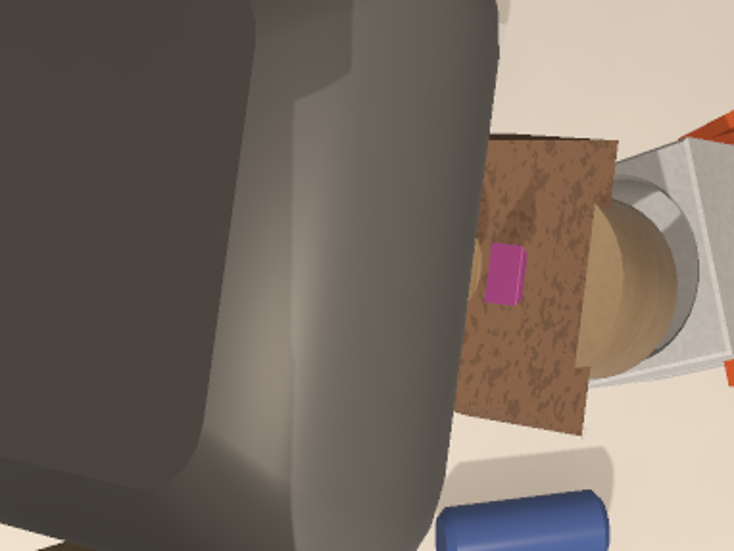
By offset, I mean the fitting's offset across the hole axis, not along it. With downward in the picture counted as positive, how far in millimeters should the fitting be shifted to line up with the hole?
-2 mm

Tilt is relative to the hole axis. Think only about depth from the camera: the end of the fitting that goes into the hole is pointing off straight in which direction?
Away from the camera

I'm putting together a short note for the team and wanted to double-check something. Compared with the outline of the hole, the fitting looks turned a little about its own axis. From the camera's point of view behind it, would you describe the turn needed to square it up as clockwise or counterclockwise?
Counterclockwise

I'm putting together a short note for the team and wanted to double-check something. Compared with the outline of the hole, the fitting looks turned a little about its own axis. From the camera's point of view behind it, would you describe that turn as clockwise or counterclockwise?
Clockwise

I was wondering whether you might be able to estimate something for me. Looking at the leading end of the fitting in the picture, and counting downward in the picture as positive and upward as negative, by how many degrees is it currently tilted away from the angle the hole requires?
+4°

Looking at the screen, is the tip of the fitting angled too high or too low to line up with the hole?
Too low
